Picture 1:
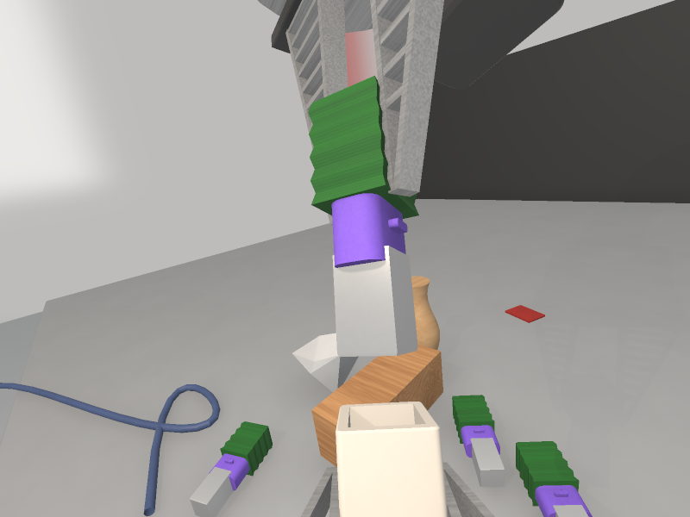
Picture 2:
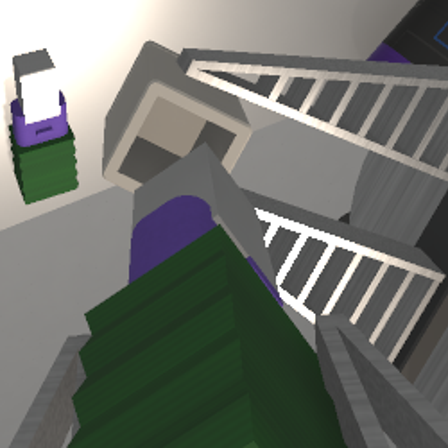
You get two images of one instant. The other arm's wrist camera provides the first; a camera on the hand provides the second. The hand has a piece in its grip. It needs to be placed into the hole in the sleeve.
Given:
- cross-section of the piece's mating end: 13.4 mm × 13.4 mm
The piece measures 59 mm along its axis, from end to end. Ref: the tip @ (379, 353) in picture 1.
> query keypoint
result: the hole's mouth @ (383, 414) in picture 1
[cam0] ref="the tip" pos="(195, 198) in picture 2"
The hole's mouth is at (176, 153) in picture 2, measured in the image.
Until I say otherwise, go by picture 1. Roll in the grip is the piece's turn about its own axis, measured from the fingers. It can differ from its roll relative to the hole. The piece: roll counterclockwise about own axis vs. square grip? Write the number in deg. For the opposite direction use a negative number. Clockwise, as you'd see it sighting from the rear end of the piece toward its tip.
31.3
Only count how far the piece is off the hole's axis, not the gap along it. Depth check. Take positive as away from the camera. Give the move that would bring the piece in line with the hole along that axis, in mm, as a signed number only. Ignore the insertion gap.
+2
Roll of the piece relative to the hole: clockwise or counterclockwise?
Clockwise
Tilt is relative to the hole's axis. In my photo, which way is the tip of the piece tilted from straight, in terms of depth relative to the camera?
Toward the camera
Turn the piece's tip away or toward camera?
away
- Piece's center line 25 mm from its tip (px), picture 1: (371, 243)
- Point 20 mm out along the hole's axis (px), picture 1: (377, 321)
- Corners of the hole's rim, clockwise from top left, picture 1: (349, 406), (413, 403), (425, 423), (347, 427)
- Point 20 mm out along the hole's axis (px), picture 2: (187, 216)
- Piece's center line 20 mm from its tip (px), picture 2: (204, 277)
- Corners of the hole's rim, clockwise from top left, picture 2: (157, 95), (236, 134), (195, 209), (117, 171)
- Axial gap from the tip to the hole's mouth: 13 mm
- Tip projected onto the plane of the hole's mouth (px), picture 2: (187, 159)
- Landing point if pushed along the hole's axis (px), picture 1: (383, 417)
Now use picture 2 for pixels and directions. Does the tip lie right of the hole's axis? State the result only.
Yes
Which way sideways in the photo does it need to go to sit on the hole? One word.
left
